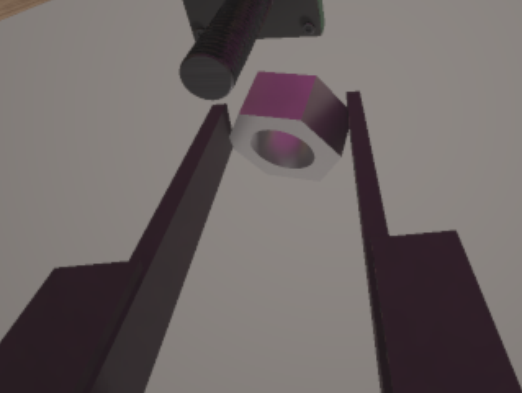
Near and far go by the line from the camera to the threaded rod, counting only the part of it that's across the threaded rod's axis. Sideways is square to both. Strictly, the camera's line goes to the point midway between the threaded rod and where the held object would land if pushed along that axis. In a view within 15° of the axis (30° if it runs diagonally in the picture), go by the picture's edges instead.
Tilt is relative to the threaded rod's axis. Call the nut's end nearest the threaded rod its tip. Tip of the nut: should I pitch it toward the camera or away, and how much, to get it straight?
Away, 18°

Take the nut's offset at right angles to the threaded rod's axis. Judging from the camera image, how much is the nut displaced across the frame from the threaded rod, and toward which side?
32 mm toward the right

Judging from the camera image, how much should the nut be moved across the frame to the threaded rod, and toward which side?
32 mm toward the left
